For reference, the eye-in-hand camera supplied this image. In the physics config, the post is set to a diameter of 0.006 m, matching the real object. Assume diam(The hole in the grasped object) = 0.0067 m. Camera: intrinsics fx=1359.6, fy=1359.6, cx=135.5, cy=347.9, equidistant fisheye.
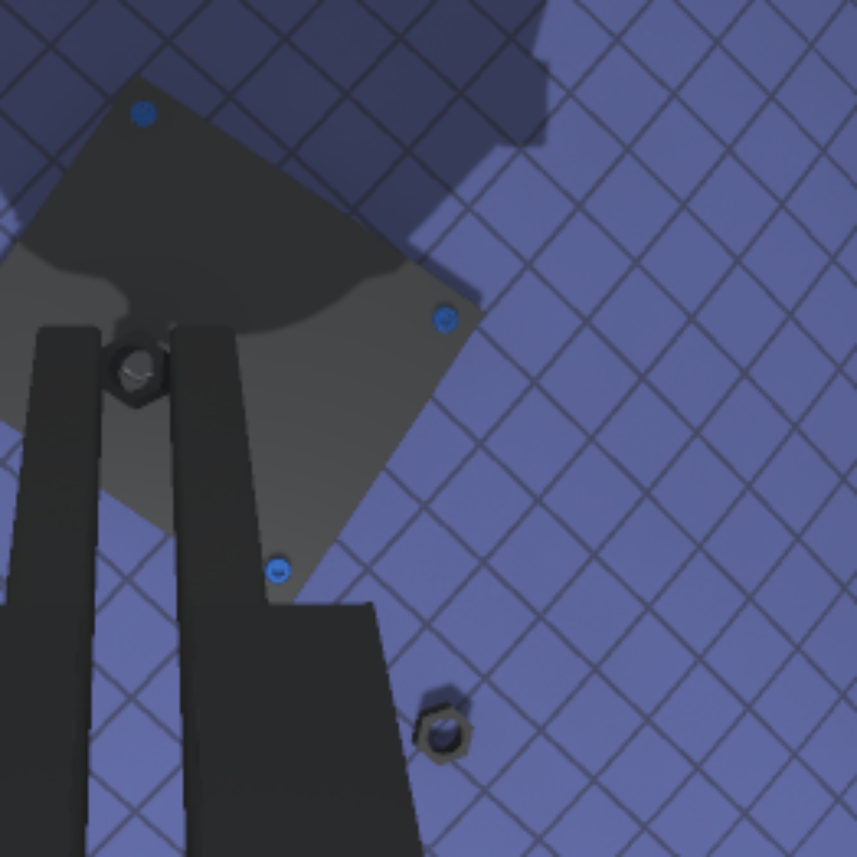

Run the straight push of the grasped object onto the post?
Not yet. Tilt the grasped object's rear end 18 degrees right and 7 degrees toward the bottom of the picture, pivoting on its lower end. Shift the grasped object 3.1 mm toward the top of the picture. Then slide it straight on.
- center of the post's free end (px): (139, 357)
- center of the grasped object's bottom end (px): (141, 373)
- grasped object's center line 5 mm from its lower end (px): (130, 367)
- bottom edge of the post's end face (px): (139, 376)
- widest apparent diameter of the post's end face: 36 px
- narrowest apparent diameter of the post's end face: 35 px
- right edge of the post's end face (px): (157, 357)
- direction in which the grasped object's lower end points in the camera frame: [0.30, 0.17, 0.94]

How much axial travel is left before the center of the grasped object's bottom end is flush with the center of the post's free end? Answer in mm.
Hard to tell from nearly end-on: probably 5 to 28 mm. A side view would help.
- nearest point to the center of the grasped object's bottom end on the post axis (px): (139, 352)
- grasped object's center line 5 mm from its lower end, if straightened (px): (141, 372)
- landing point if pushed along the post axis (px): (140, 377)
